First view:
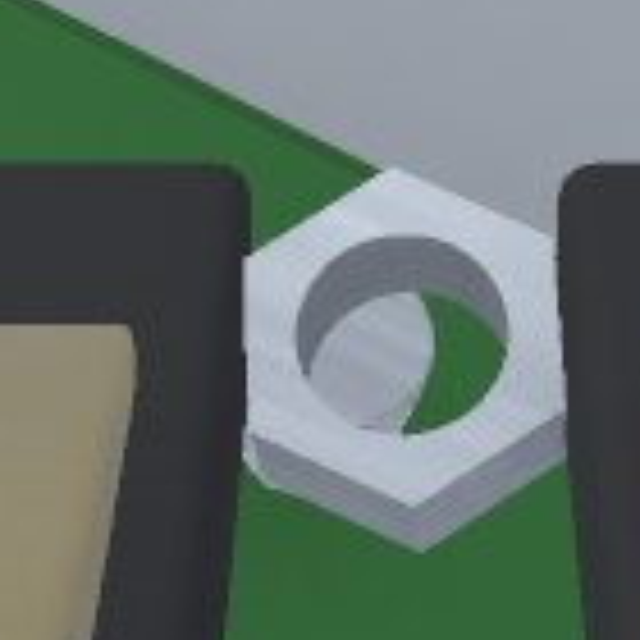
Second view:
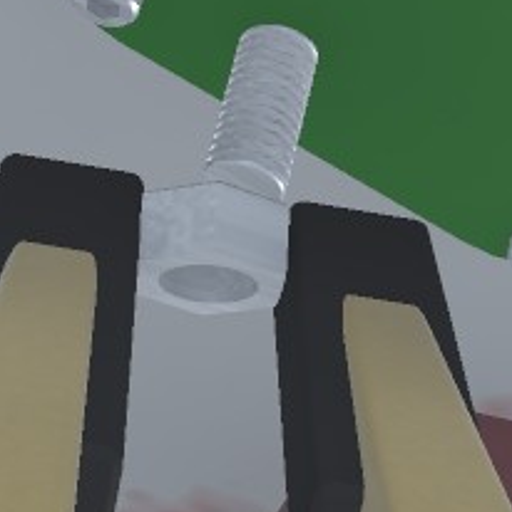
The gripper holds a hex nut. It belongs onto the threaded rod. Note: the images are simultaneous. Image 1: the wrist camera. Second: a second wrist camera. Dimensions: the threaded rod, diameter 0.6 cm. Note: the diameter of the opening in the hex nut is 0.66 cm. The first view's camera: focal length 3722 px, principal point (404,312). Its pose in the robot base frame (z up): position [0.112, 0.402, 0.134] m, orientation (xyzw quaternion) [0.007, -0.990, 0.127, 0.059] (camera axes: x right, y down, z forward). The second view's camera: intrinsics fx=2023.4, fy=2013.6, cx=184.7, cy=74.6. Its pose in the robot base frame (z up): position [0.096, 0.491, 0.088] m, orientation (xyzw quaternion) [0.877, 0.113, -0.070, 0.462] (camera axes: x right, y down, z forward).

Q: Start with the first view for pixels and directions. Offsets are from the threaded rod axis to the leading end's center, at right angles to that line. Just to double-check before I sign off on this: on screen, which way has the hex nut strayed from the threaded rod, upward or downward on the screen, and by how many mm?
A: Downward, 2.6 mm

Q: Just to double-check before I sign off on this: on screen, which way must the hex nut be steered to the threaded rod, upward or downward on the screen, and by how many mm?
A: Upward, 2.6 mm

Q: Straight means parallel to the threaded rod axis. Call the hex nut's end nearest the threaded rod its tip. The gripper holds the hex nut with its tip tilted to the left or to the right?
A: The tip is tilted to the right.

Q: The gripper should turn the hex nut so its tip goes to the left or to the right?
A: So the tip goes to the left.

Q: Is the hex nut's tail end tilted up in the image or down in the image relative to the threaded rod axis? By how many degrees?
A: 6° up

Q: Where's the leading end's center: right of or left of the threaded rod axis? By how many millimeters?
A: 1.5 mm right

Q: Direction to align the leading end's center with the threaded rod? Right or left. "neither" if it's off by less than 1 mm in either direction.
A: Left
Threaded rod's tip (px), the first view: (348,339)
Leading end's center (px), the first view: (410,388)
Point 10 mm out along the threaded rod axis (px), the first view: (382,259)
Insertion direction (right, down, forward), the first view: [-0.12, 0.25, 0.96]
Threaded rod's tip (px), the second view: (243,186)
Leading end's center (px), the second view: (213,213)
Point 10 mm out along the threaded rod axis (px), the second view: (211,311)
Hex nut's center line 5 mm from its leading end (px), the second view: (208,283)
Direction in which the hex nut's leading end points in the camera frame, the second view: [0.07, -0.88, 0.47]
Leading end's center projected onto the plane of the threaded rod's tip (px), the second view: (227,161)
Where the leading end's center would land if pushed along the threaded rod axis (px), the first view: (394,418)
